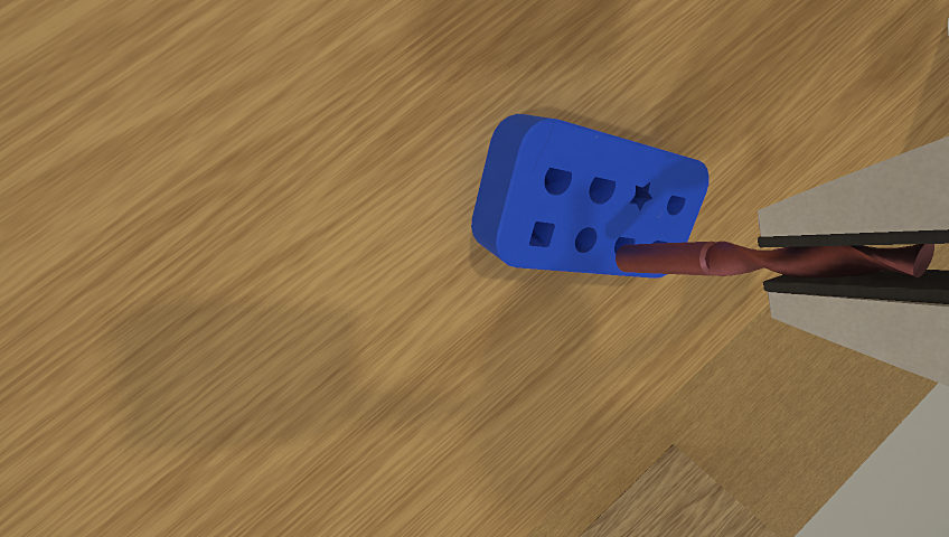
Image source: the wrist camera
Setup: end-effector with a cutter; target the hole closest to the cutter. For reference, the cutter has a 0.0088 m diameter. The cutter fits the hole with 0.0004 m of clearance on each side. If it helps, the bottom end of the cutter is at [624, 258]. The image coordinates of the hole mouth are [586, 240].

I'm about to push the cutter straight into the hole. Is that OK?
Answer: No. Swing the cutter's rear end 18 degrees toward the bottom of the picture and 11 degrees to the far side, pivoting on its leading end. Then slide it straight in.
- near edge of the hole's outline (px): [577, 235]
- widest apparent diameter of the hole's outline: 27 px
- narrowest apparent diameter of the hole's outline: 20 px
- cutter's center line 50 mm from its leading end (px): [790, 258]
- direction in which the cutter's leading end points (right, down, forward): [-0.40, 0.00, 0.92]
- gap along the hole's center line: 18.6 mm
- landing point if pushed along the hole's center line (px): [587, 239]
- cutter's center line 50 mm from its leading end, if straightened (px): [783, 337]
